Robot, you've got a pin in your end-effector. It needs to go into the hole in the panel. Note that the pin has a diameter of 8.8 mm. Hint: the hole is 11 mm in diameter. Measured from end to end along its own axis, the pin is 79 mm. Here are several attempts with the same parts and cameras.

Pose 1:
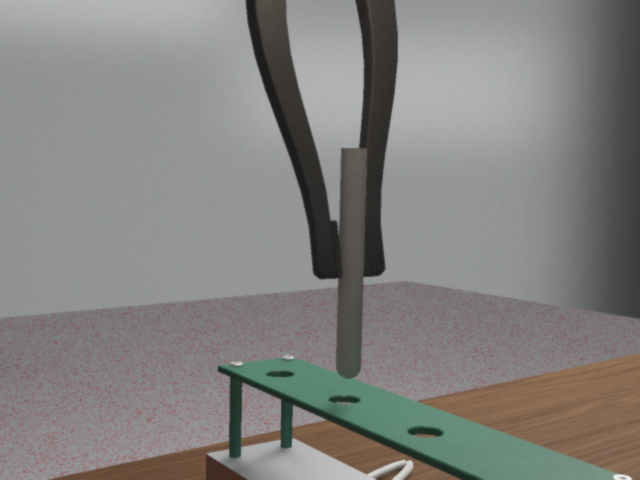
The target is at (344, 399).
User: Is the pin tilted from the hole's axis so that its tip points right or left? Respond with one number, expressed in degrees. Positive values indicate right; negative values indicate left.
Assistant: 0

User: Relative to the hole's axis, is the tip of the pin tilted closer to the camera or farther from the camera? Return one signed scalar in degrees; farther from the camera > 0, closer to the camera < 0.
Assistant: 0

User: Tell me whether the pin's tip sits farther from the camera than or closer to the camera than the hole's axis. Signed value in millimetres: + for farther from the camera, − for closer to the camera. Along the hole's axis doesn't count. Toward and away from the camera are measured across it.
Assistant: -2.2
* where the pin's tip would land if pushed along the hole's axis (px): (347, 401)

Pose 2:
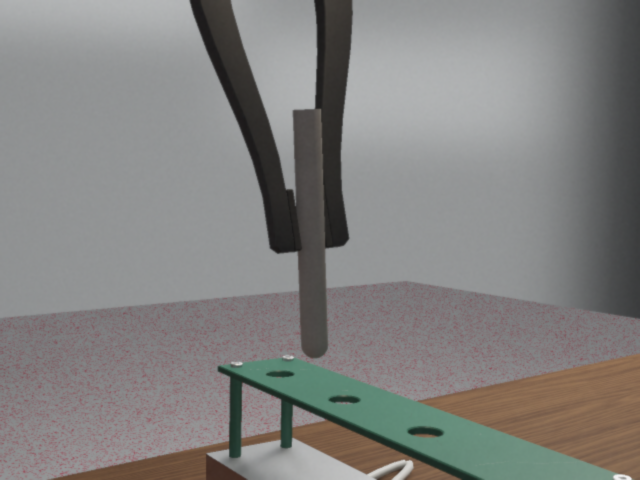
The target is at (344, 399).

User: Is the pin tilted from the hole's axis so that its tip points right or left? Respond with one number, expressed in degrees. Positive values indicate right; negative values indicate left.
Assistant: 3

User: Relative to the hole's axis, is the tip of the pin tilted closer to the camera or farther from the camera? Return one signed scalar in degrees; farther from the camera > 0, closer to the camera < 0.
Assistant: 2

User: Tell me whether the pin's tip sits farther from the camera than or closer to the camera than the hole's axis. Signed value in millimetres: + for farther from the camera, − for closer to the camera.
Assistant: -22.7
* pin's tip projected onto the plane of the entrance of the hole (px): (313, 417)
